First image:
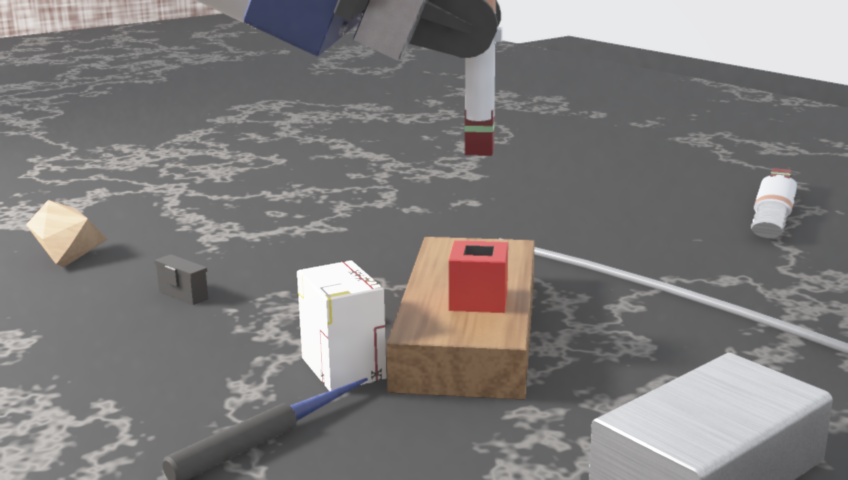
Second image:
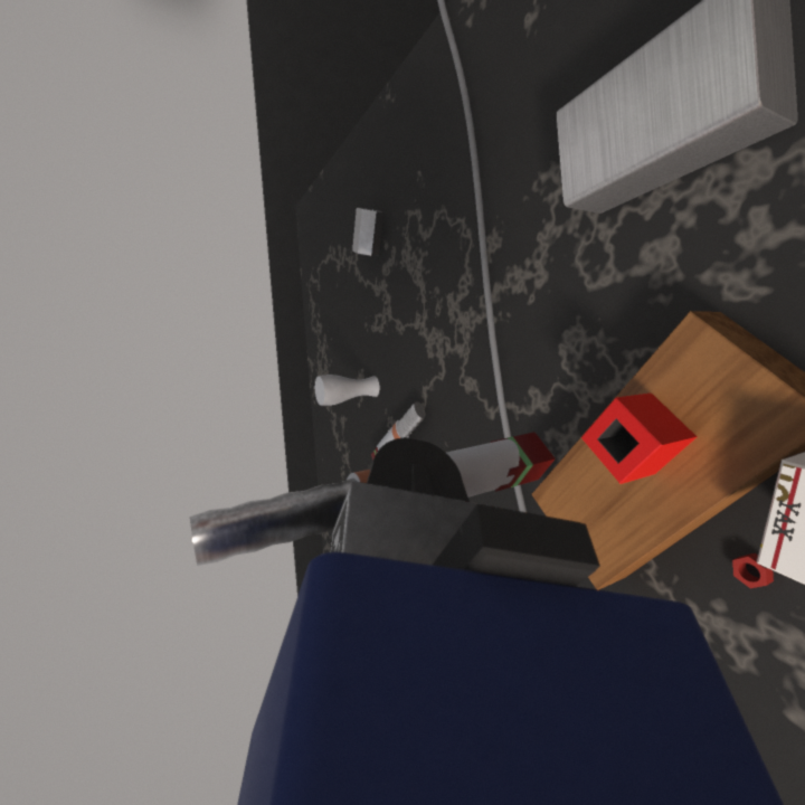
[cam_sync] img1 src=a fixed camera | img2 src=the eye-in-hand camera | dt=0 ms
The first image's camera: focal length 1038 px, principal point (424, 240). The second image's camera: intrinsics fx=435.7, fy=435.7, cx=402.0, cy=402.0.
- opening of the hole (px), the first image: (479, 250)
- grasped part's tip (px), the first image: (479, 152)
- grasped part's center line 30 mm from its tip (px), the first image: (480, 70)
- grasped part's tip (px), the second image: (537, 455)
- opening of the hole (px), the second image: (617, 441)
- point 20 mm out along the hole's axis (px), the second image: (577, 449)
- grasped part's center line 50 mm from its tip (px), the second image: (385, 493)
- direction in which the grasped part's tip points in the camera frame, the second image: [0.88, -0.13, 0.45]
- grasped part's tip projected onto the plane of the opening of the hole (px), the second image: (619, 438)
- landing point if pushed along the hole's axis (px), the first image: (478, 251)
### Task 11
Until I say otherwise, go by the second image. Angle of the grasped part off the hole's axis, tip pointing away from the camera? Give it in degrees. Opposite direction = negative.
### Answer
-3
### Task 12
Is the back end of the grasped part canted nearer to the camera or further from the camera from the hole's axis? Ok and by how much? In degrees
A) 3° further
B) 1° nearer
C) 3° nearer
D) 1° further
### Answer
A
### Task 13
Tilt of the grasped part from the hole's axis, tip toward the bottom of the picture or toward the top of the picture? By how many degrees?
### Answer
up, 2°
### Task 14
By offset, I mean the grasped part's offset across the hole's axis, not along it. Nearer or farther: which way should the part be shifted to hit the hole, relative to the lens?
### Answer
Farther
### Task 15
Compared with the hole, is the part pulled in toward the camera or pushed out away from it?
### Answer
Pulled in
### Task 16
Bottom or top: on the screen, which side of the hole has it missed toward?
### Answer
top
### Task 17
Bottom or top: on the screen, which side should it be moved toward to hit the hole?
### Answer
bottom
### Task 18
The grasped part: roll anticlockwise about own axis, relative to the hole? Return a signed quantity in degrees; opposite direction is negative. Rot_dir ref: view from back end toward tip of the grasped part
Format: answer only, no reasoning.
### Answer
0
